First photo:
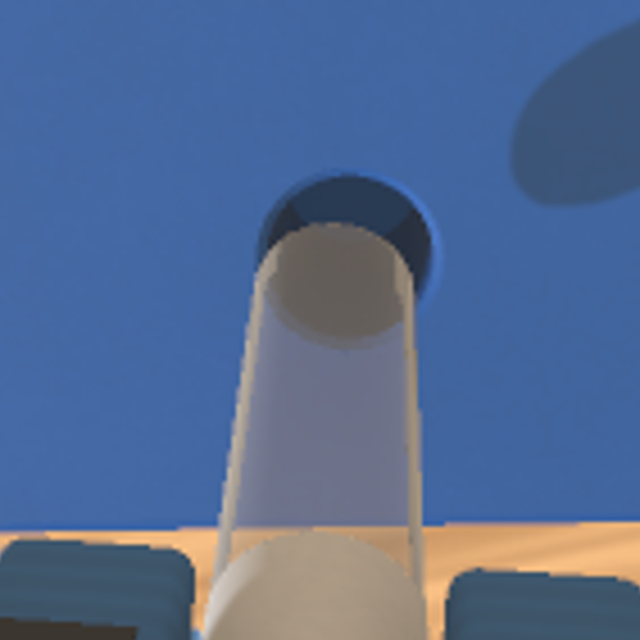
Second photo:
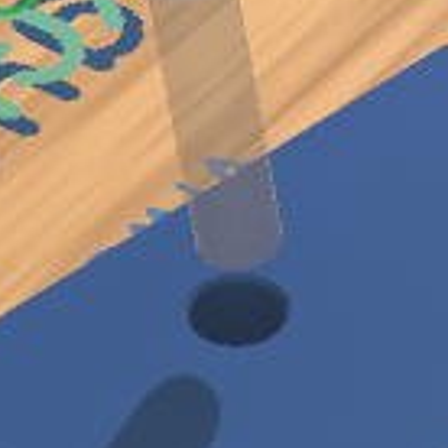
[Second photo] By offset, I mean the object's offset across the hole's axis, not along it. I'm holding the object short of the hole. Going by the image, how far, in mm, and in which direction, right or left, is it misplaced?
1 mm, right
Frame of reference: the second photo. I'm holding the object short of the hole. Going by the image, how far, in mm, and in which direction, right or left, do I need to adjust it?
1 mm, left
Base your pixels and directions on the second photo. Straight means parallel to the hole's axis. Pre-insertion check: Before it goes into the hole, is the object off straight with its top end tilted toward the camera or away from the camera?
Its top end is tilted 10° away from the camera.
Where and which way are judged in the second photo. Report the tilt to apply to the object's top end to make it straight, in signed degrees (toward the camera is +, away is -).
+10°
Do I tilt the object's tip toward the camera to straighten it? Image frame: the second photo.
No.
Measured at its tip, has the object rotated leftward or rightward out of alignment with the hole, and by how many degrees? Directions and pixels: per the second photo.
Rightward, 7°
